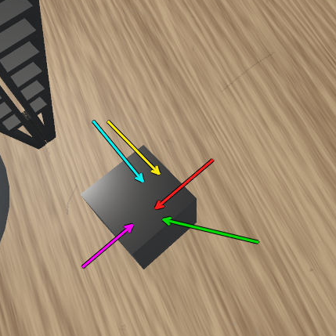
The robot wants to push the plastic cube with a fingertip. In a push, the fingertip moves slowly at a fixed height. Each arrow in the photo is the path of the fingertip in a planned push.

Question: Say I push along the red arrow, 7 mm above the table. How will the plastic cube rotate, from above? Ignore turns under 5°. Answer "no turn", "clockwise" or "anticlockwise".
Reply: no turn
